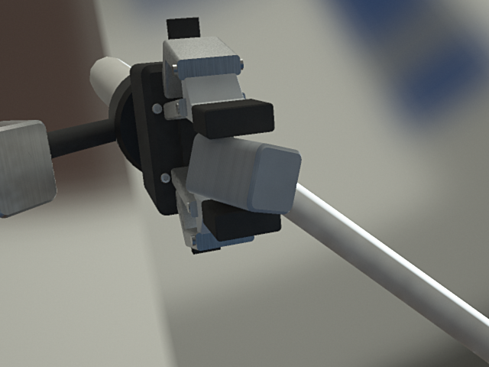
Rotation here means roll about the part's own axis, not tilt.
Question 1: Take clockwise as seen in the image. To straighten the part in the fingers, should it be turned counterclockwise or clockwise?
Counterclockwise
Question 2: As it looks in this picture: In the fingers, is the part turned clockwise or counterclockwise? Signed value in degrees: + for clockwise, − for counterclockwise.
18.5
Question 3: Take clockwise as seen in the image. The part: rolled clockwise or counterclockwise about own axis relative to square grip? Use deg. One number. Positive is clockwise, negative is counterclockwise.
18.5
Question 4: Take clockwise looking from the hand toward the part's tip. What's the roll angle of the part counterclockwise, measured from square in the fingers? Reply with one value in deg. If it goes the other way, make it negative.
18.5
